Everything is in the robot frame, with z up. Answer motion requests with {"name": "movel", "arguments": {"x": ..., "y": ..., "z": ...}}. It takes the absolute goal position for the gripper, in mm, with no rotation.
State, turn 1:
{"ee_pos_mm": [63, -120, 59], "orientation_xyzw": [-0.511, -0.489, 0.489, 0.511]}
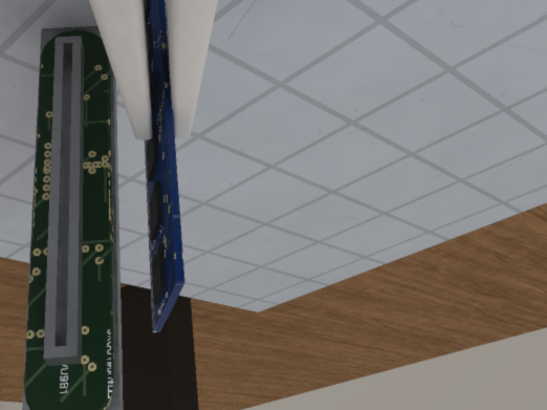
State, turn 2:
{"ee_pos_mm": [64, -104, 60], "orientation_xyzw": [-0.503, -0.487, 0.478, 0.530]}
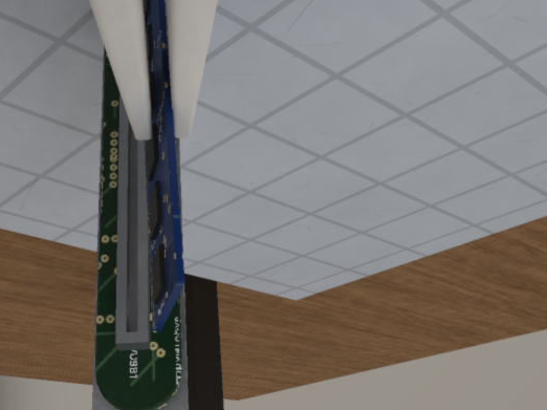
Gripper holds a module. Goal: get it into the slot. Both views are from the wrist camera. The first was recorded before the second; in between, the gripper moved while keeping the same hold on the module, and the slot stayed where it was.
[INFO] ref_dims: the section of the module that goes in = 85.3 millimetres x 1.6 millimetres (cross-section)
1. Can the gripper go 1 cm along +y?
{"name": "movel", "arguments": {"x": 64, "y": -94, "z": 60}}
